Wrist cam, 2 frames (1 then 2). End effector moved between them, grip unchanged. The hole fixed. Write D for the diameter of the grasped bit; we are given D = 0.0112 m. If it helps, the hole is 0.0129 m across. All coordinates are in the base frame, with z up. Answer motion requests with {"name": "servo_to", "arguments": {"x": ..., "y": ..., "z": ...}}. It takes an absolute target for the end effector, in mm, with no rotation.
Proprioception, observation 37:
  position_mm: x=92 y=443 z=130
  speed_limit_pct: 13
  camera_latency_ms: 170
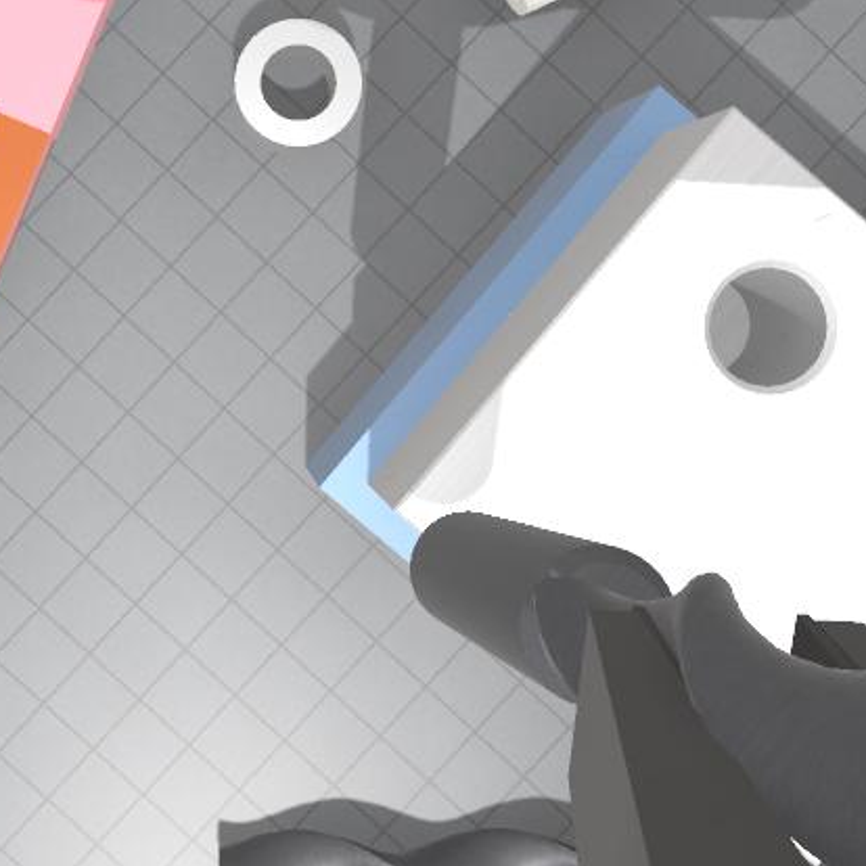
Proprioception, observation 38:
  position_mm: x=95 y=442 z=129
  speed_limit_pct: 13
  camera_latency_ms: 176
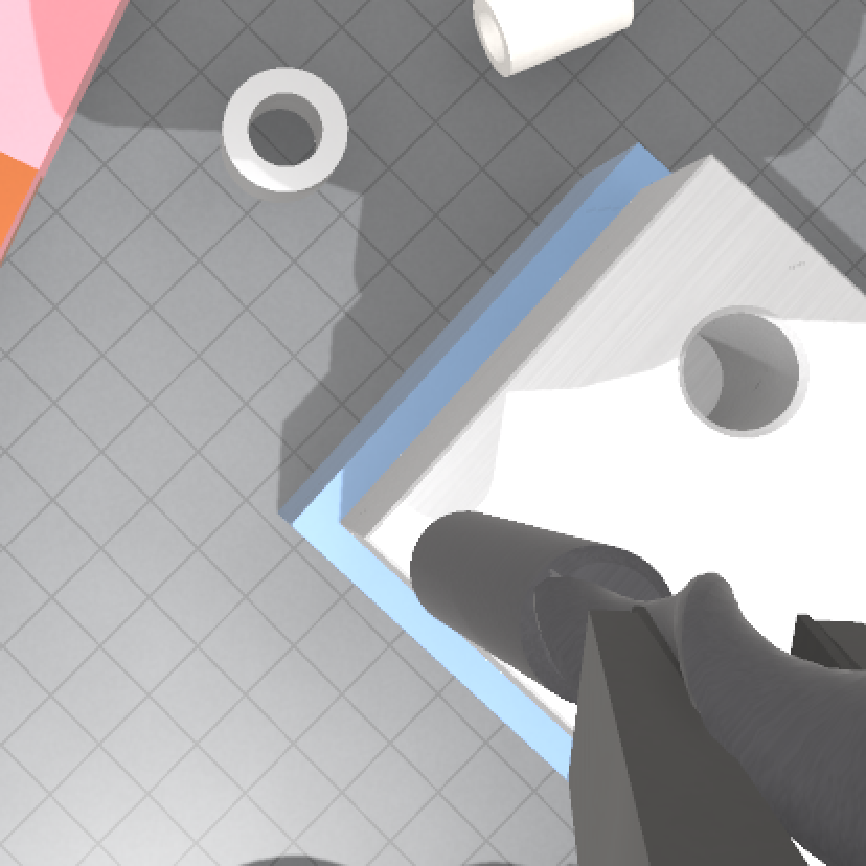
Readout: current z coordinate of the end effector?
129 mm

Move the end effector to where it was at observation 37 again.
{"name": "servo_to", "arguments": {"x": 92, "y": 443, "z": 130}}

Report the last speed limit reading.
13%
